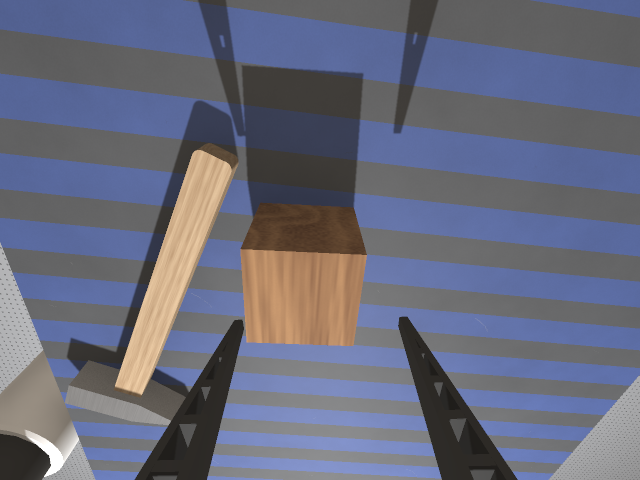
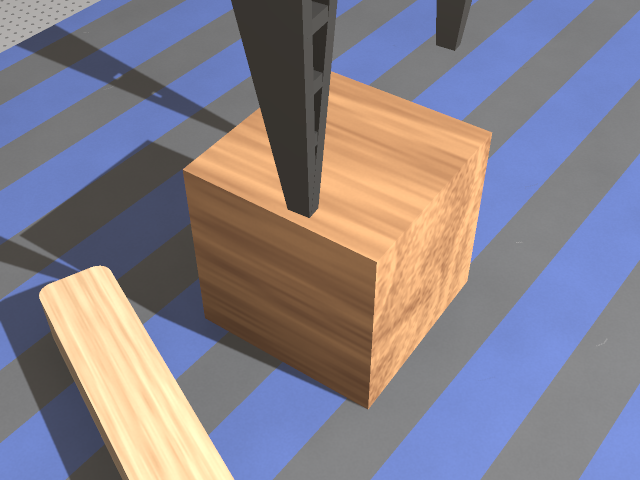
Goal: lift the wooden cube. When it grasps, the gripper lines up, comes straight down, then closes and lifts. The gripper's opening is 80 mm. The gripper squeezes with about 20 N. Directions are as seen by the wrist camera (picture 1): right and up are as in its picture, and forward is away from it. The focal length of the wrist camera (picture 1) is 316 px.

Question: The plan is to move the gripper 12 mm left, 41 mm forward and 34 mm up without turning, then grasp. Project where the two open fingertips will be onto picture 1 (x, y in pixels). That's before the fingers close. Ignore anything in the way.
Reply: (240, 255) and (364, 253)

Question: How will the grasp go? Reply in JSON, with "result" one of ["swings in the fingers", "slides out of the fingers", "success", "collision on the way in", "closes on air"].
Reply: {"result": "success"}
